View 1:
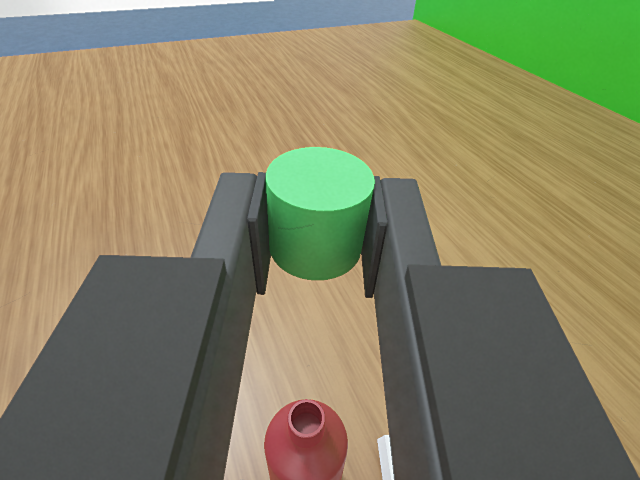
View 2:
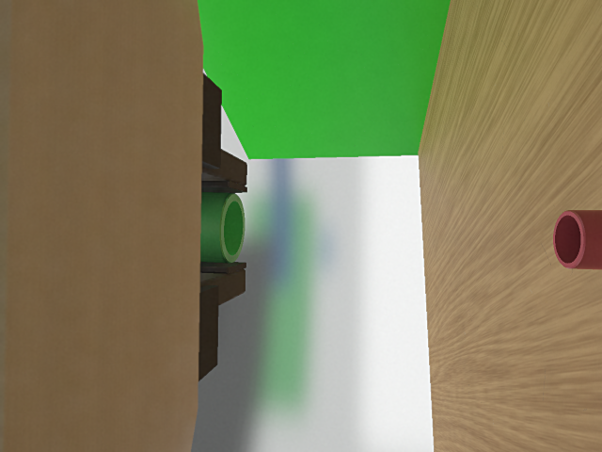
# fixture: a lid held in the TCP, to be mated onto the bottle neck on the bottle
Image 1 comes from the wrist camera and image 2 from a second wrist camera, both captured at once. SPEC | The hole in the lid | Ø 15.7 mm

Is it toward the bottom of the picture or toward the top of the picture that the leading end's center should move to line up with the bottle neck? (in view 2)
Down

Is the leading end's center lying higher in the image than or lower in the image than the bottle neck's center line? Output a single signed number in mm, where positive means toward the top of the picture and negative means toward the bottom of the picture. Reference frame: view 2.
1.5

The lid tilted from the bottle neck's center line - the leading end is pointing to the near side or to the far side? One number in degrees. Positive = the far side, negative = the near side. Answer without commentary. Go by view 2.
1

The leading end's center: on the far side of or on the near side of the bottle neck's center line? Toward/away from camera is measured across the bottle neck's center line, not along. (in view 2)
Far side

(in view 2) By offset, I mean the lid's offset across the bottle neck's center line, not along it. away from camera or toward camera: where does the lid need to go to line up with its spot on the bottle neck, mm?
toward camera, 3.2 mm

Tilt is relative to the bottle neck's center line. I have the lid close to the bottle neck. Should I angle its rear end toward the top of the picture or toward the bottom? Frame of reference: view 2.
Bottom

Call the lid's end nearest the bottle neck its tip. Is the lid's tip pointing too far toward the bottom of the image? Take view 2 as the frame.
Yes
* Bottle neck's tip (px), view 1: (306, 417)
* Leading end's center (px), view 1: (315, 245)
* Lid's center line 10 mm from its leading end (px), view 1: (317, 211)
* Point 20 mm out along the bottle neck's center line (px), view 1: (306, 392)
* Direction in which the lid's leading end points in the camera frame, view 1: [-0.06, 0.71, 0.70]
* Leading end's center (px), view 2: (234, 228)
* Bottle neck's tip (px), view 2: (567, 239)
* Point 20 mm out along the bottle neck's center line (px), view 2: (476, 237)
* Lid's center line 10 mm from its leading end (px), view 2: (201, 226)
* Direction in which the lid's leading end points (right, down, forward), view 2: [0.99, 0.04, -0.17]
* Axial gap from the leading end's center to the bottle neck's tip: 84.6 mm
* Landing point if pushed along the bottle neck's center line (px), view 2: (560, 233)
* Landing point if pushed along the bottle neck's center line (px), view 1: (310, 408)

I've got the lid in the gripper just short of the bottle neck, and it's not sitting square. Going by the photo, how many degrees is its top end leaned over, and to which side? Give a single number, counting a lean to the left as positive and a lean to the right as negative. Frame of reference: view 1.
-2°

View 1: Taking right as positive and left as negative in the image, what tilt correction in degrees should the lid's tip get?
2°
